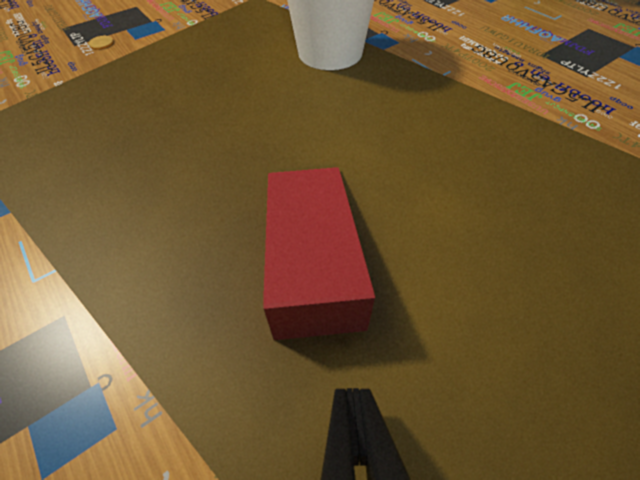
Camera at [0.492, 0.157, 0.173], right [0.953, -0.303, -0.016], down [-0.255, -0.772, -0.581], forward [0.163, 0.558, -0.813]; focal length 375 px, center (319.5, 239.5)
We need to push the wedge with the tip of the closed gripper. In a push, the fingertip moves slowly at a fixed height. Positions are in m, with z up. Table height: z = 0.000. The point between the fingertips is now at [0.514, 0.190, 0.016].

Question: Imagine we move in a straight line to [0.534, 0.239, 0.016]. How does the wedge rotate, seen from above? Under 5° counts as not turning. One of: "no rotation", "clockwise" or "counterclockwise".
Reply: counterclockwise

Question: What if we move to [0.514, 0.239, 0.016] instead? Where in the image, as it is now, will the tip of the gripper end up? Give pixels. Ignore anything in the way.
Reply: [316, 289]

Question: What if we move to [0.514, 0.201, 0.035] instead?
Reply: [345, 350]
